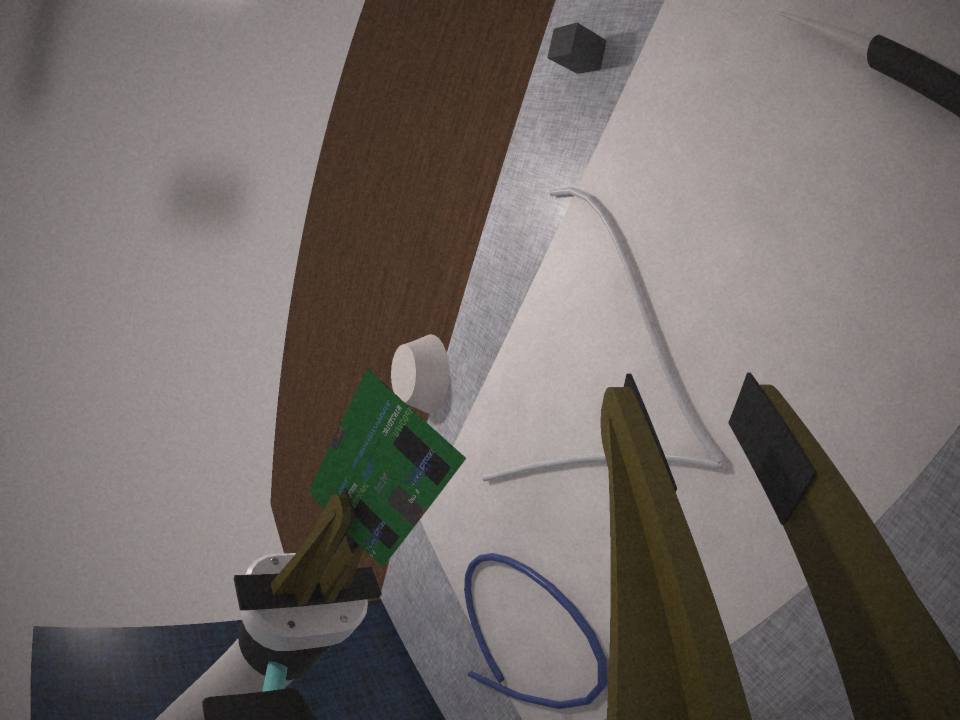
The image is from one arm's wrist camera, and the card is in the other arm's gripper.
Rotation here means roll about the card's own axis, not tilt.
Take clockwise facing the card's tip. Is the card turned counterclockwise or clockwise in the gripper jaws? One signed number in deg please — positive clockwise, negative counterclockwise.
-30.9
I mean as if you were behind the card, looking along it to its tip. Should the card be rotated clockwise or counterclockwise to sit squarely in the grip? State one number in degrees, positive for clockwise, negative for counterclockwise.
-30.9
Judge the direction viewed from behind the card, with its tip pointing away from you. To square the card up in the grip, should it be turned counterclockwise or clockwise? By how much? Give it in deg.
30.9° counterclockwise
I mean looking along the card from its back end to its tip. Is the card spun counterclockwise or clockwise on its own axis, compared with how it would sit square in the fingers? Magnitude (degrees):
30.9° clockwise
